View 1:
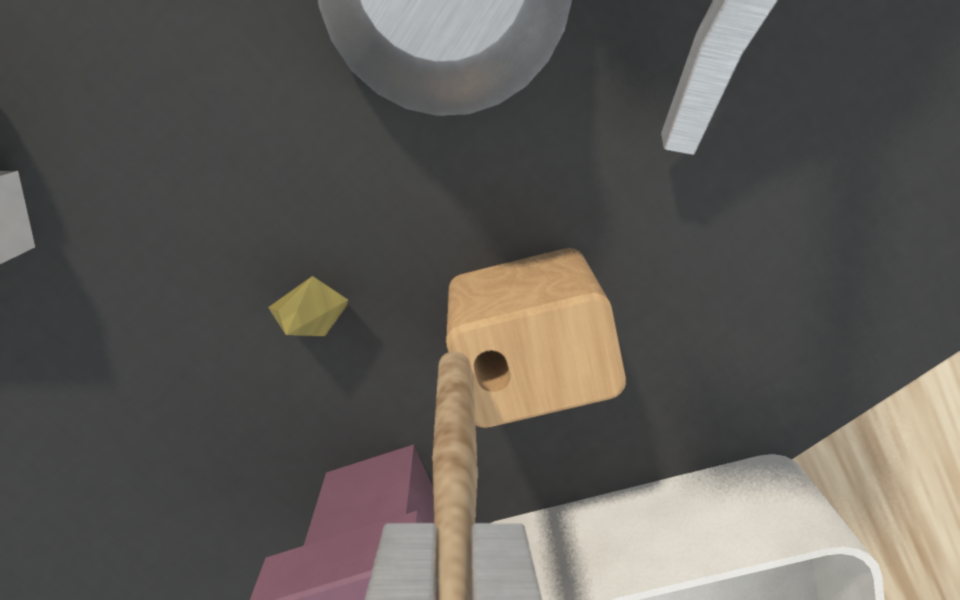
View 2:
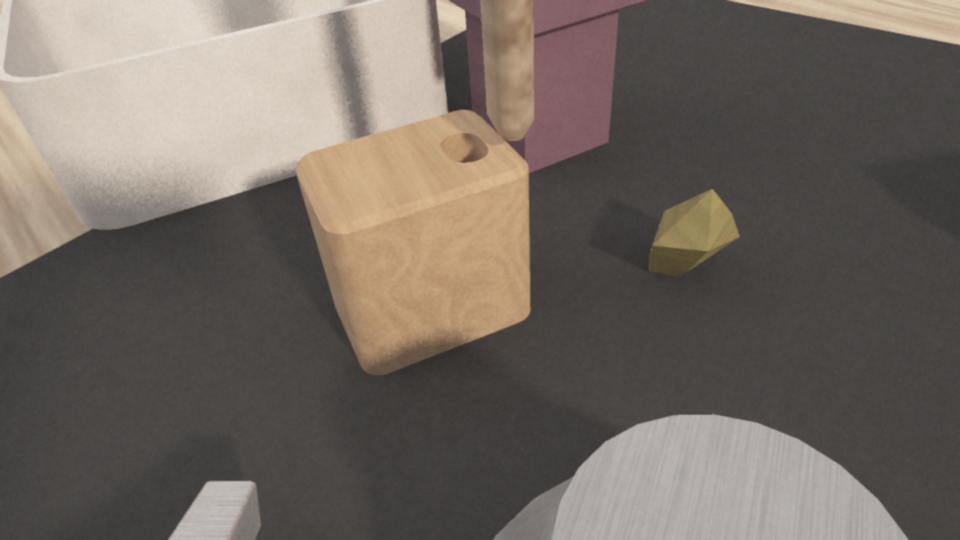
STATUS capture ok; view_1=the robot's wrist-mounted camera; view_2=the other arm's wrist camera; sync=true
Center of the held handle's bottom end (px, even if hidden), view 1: (456, 364)
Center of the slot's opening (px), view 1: (492, 371)
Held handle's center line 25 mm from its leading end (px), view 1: (455, 413)
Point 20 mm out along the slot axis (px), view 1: (495, 408)
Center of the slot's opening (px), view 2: (464, 147)
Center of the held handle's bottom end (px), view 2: (510, 132)
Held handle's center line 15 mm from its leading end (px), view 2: (508, 63)
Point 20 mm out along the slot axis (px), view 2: (456, 57)
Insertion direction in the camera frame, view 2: [0.06, 0.74, 0.67]
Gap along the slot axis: 4 mm
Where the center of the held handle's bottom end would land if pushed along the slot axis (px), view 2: (511, 150)
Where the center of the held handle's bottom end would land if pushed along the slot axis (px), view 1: (456, 357)
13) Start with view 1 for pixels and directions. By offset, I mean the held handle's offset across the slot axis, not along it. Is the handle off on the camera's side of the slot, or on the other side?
the camera's side
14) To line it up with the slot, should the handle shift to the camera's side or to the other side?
the other side
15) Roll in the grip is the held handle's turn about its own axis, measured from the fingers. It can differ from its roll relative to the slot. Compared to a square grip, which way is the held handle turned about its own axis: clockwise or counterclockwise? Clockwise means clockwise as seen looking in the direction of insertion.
Counterclockwise
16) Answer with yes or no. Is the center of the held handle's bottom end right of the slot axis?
No
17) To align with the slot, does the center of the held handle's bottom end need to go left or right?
Right
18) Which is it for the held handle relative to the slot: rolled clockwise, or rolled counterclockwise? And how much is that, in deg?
0°
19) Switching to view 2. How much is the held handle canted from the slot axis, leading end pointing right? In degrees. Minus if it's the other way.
0
